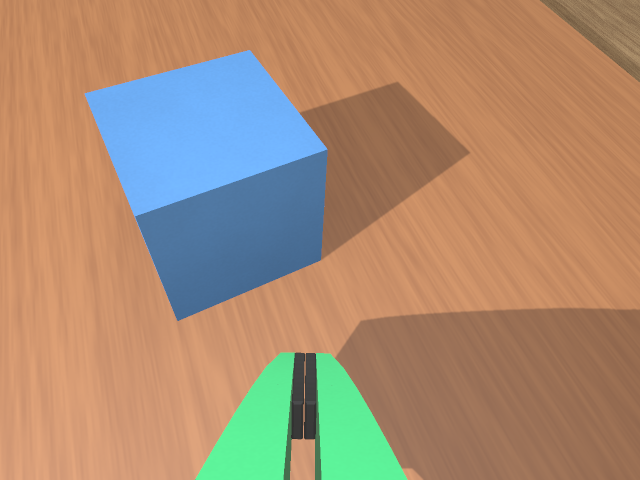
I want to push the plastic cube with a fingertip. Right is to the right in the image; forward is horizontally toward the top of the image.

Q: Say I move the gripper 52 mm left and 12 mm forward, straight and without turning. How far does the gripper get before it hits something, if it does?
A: All the way
